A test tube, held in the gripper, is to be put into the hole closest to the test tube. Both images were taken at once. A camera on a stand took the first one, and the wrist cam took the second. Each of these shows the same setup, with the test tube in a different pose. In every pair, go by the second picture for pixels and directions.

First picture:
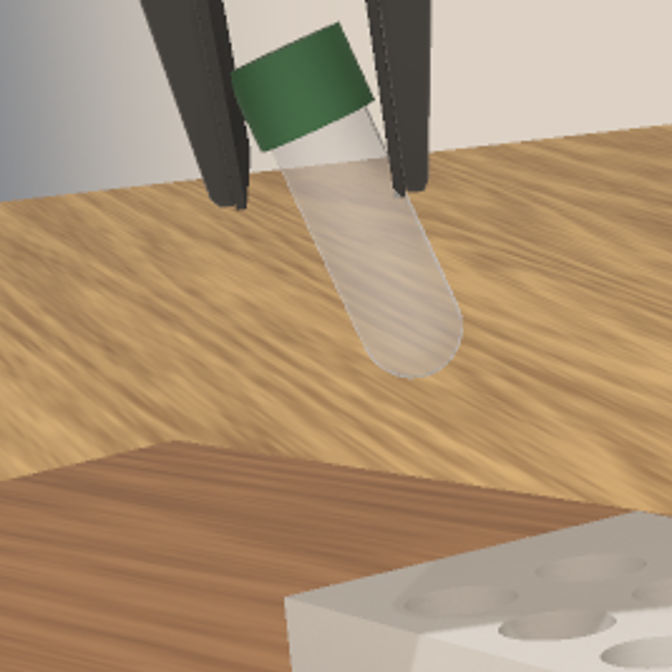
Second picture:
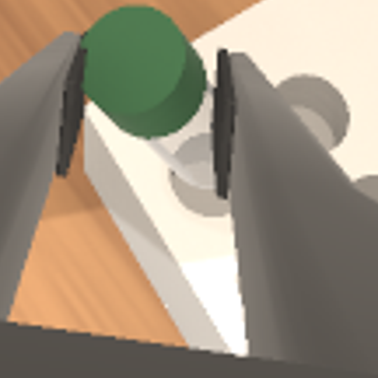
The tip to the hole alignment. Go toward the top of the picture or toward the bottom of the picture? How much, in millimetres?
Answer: 4.7 mm up
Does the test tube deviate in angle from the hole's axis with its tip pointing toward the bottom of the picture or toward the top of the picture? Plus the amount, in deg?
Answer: 3° down
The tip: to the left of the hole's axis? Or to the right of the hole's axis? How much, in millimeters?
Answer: 1.1 mm left
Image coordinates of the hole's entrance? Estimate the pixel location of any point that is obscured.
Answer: (211, 174)
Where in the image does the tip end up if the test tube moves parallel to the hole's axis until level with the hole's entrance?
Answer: (206, 205)

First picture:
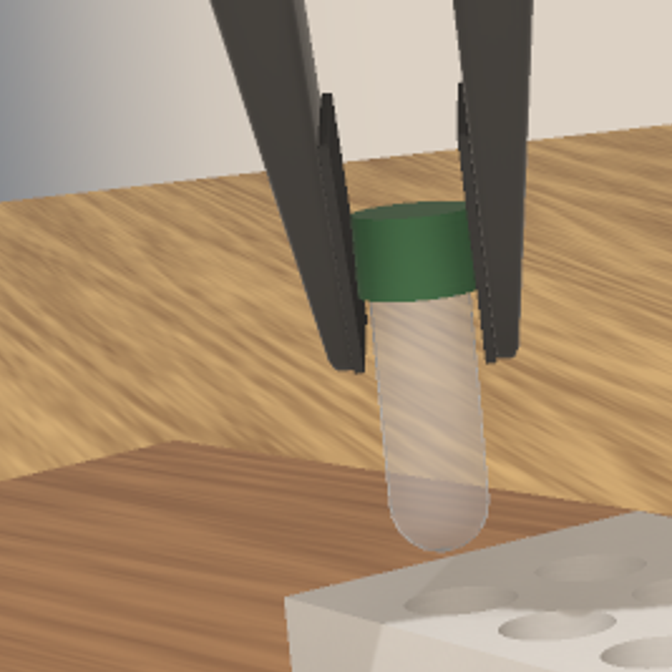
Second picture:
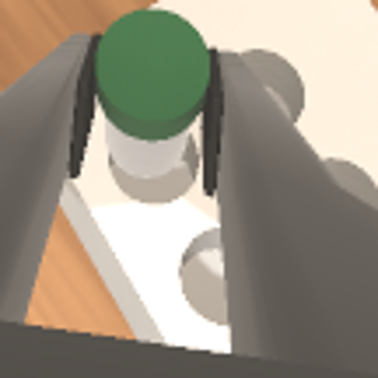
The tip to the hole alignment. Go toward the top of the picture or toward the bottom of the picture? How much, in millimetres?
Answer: 0.5 mm down
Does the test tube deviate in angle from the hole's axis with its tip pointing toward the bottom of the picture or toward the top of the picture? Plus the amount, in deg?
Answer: 0°
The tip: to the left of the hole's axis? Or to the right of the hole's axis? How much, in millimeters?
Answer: 1.4 mm left
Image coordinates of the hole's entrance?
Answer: (153, 158)
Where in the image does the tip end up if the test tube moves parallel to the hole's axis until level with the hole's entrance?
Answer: (144, 155)

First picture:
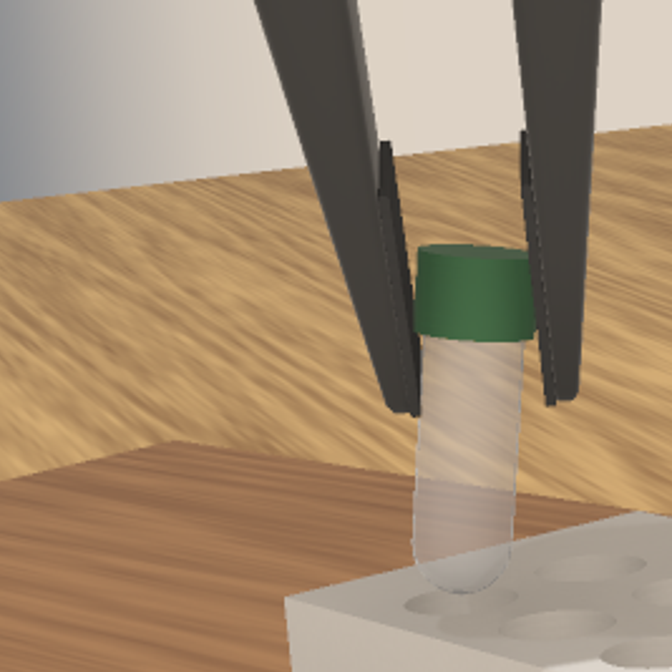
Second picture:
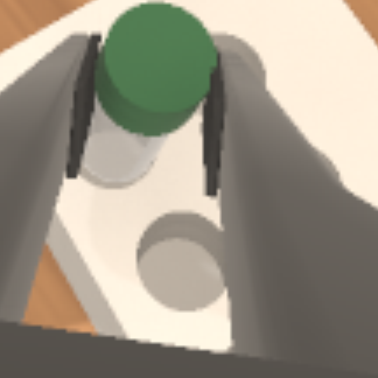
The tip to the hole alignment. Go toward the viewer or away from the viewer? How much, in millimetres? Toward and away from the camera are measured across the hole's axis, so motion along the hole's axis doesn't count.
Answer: 1.6 mm away
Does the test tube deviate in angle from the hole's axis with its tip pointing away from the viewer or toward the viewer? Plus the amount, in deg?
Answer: 2° toward
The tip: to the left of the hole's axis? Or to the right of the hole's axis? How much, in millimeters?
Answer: 0.1 mm left
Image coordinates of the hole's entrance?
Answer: (111, 142)
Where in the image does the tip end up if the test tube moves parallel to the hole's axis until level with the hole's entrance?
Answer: (110, 153)

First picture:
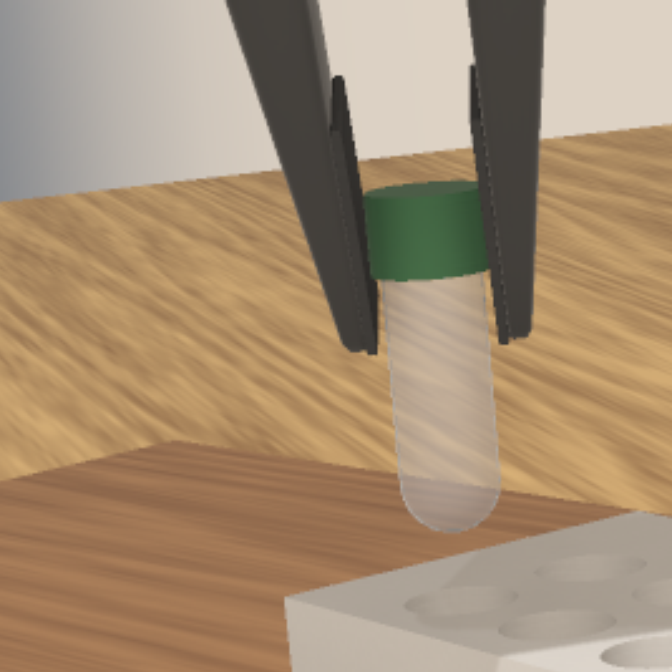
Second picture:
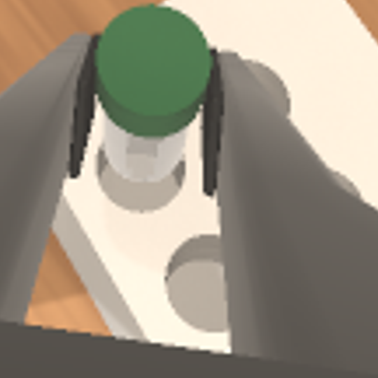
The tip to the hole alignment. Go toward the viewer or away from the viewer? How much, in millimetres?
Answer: 0.0 mm
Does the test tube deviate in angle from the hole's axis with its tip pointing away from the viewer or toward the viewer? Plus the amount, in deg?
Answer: 0°
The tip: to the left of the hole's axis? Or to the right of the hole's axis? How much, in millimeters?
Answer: 0.0 mm
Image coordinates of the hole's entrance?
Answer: (140, 166)
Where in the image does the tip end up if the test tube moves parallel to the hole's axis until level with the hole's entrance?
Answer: (140, 166)
